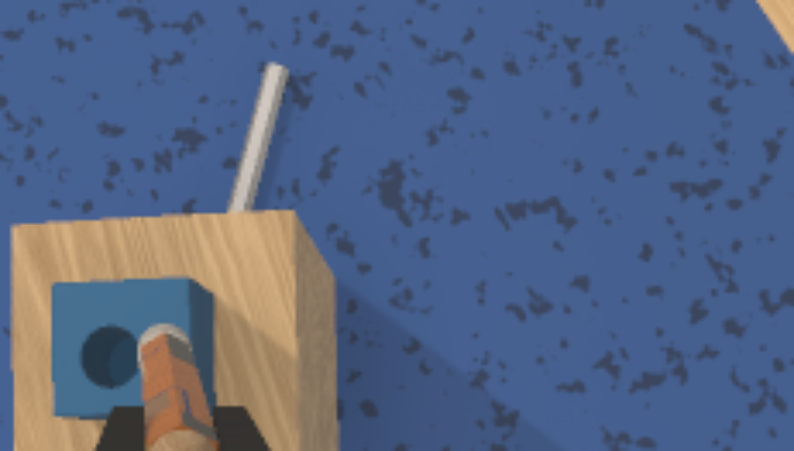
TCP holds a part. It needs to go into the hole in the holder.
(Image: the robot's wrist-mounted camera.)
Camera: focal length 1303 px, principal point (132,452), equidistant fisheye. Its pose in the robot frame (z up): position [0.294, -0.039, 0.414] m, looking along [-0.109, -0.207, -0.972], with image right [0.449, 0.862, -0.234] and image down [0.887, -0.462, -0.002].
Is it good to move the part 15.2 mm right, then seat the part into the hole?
No. That move goes the wrong way. Swing the part's back end 13 deg left and 13 deg up in the image, pivoting on its leading end. Move the part 15.2 mm left. Then push it straight in.
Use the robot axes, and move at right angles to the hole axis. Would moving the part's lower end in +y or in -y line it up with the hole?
-y
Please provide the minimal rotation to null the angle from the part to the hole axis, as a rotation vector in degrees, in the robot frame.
[6, -18, 0]
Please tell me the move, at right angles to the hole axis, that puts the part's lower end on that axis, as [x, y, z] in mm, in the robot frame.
[-7.0, -13.5, 0.0]
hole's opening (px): (110,356)
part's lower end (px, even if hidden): (164,349)
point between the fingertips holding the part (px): (178,420)
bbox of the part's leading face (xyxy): [142, 328, 185, 370]
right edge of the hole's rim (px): (141,356)
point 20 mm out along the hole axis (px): (85,349)
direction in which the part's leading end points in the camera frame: [0.00, -0.23, 0.97]
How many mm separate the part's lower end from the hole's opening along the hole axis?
Unclear from this far: probably 11 to 40 mm. A closer look would settle it.
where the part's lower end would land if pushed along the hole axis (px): (180,355)
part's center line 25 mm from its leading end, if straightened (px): (135,338)
